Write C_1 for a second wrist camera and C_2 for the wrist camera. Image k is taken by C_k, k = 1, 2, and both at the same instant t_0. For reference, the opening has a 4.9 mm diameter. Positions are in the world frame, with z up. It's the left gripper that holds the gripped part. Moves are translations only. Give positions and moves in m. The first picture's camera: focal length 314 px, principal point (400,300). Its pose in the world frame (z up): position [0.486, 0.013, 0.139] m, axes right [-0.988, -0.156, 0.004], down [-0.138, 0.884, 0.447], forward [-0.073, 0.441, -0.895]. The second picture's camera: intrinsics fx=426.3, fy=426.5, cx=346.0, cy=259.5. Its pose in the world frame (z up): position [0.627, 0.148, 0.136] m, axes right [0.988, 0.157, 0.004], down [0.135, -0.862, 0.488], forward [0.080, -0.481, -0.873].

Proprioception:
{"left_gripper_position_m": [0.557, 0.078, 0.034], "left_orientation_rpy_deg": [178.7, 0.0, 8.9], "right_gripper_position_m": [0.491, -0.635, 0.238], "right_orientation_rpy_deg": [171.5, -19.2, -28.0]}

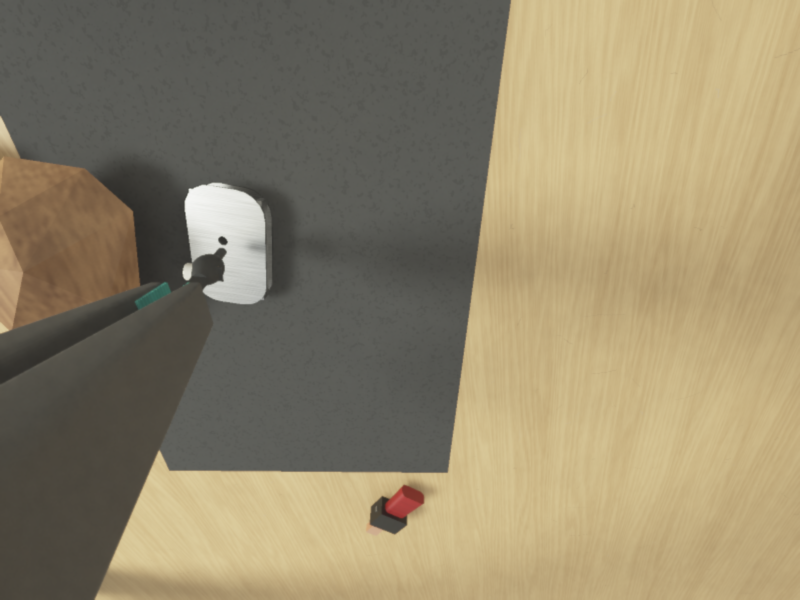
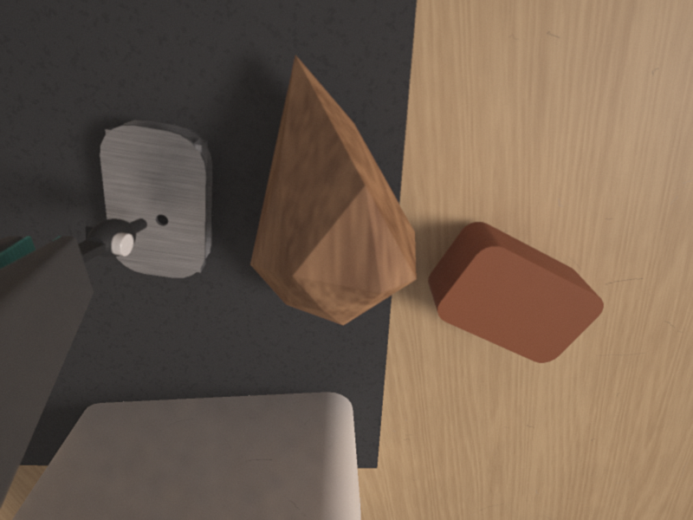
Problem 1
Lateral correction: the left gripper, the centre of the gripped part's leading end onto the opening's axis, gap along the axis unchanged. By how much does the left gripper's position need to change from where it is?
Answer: [0.004, -0.002, 0.000]
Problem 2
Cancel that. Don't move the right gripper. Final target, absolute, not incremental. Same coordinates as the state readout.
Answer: [0.491, -0.635, 0.238]
